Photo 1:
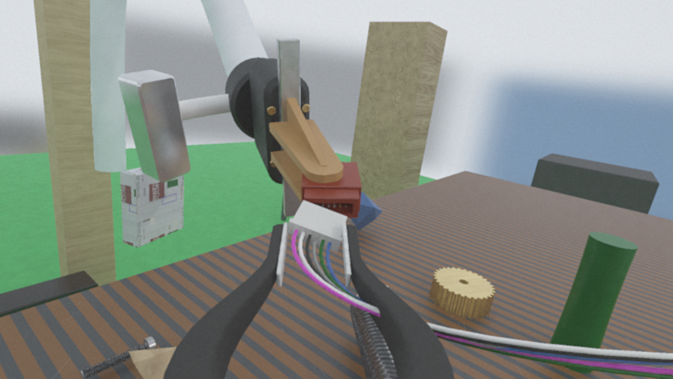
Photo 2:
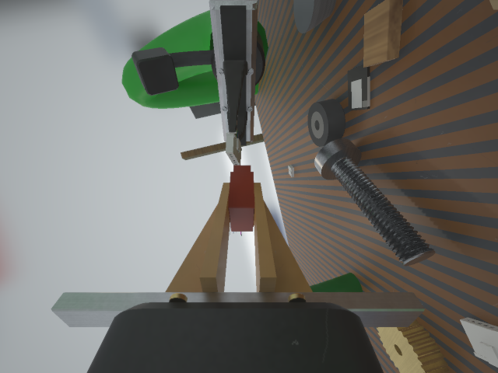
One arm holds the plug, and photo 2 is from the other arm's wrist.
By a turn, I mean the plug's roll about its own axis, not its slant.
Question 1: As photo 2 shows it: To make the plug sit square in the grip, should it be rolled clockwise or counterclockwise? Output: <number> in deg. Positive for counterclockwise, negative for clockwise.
-14
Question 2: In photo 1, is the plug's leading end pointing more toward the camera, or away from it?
Away
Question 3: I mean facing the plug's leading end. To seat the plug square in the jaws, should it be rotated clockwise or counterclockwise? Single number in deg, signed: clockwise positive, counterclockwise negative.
14
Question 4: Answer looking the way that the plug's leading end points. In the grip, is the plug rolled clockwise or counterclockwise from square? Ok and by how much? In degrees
Clockwise, 14 degrees
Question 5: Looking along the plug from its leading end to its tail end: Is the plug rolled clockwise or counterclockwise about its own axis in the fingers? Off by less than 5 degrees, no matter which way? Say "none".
Counterclockwise
